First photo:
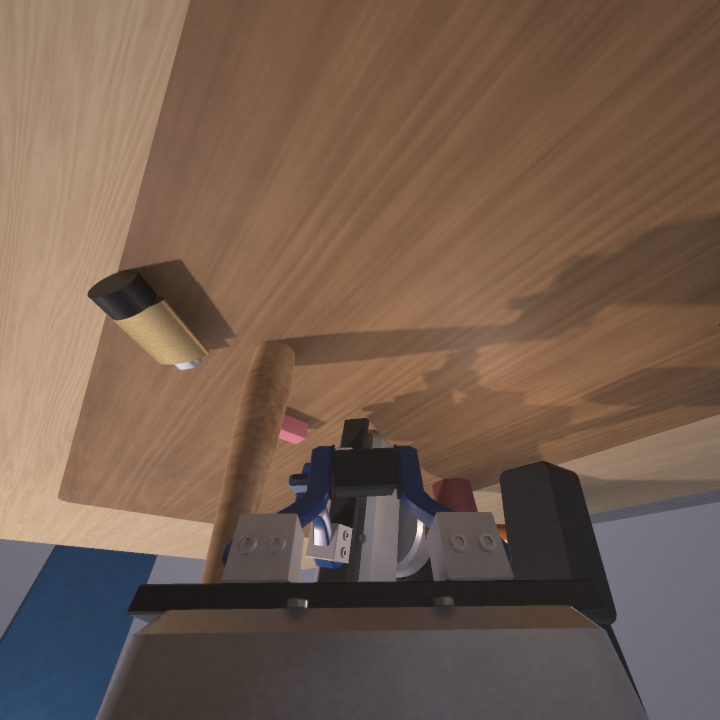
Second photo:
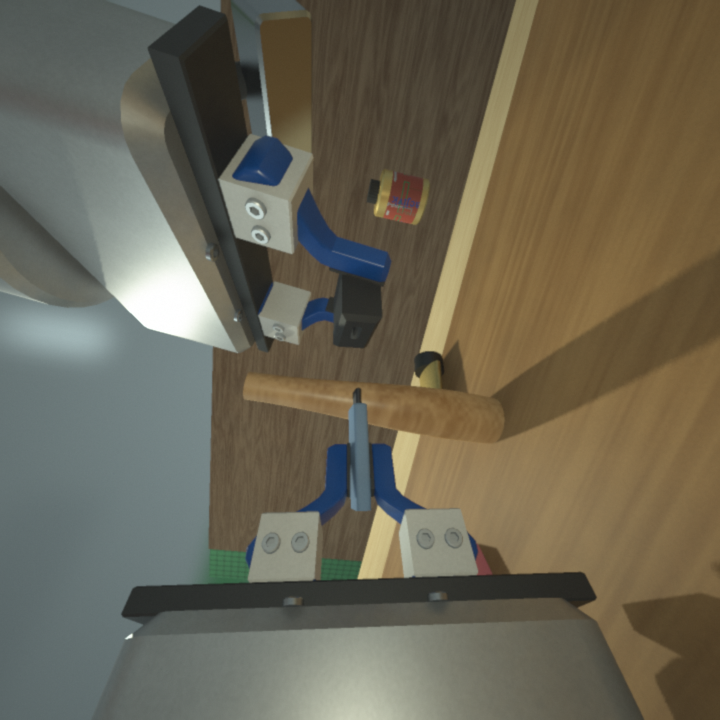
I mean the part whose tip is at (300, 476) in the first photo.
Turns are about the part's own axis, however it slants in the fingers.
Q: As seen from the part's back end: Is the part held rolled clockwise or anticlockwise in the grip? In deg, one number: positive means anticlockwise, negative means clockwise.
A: -10
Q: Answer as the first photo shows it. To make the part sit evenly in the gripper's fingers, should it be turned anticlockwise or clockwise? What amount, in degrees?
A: 10° clockwise
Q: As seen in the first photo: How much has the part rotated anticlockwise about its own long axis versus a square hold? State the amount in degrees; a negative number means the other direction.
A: 10
